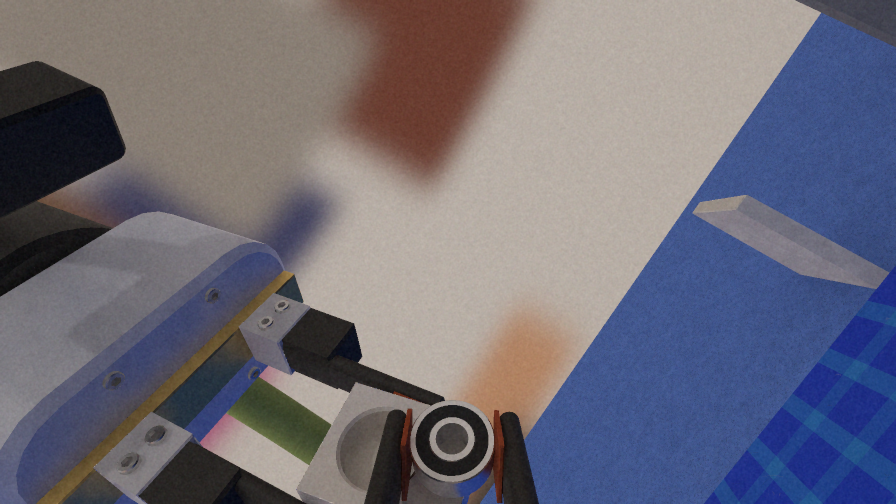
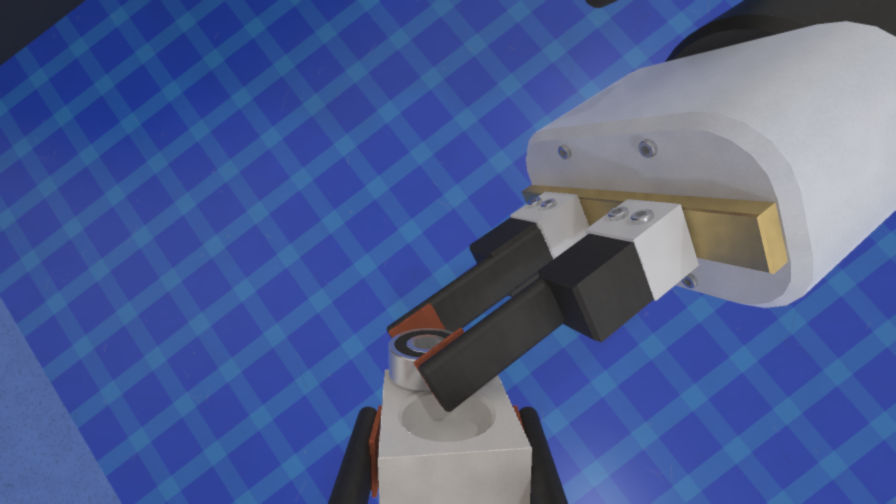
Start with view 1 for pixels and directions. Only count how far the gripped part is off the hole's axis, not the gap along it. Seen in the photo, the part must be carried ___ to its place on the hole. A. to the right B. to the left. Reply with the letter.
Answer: B

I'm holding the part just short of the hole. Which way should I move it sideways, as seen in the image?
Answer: Left.

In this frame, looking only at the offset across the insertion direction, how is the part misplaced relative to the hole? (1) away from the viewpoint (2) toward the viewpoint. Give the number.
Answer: 2

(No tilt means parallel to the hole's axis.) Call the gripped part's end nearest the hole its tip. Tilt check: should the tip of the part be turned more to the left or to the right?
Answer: left
